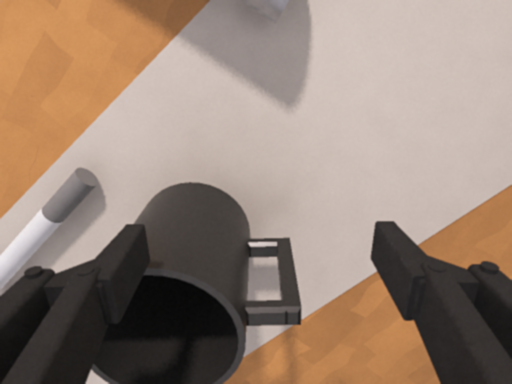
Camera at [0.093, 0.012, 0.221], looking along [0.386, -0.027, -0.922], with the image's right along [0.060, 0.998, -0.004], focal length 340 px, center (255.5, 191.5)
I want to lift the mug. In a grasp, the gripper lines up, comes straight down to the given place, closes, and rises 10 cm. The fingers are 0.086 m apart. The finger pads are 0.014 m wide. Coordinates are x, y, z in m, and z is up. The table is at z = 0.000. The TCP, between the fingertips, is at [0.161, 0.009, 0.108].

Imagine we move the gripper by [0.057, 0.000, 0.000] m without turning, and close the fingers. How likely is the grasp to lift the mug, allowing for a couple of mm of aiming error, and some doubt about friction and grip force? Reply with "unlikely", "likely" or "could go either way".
unlikely
